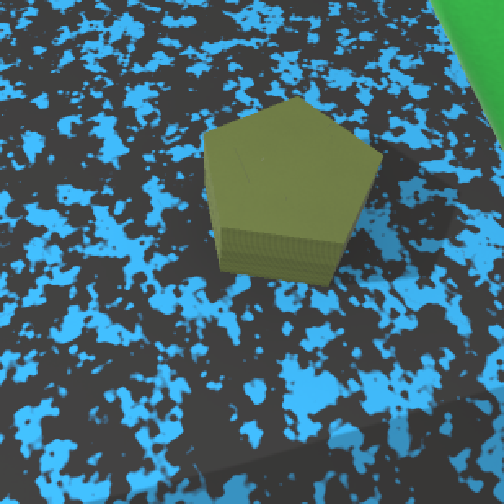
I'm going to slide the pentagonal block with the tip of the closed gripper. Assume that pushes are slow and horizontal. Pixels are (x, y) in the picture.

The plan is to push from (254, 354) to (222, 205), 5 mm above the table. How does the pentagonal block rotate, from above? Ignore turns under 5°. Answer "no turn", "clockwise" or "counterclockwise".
clockwise

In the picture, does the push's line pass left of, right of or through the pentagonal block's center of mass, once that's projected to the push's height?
Left of it

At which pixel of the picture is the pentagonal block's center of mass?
(285, 193)

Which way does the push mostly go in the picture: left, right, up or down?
up
